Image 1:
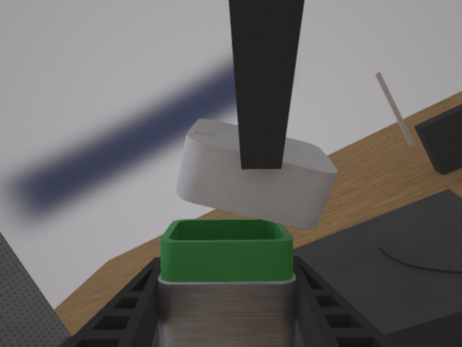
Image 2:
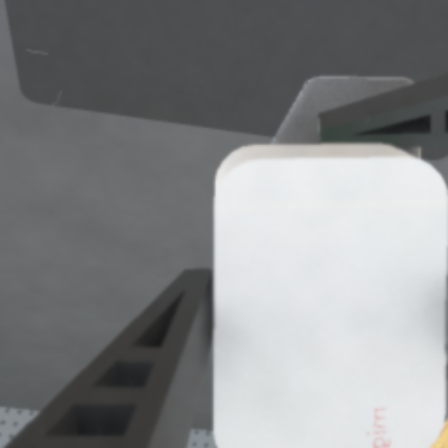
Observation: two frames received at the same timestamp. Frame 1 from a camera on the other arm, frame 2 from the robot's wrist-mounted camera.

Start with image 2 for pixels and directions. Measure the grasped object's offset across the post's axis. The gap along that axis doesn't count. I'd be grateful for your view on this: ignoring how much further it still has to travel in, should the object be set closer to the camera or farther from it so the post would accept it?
farther
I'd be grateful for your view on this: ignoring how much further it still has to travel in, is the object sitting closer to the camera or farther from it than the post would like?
closer
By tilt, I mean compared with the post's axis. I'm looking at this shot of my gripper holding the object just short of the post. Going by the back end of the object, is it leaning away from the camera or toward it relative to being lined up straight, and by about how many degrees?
Toward the camera, 17°
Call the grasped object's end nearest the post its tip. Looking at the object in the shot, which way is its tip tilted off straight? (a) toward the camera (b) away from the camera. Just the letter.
b
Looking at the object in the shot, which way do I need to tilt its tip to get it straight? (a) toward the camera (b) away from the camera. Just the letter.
a
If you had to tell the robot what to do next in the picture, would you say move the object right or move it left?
I'd say move it right.
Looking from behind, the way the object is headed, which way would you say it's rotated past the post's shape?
Clockwise.
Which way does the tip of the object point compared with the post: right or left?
Left
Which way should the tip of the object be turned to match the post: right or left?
Right
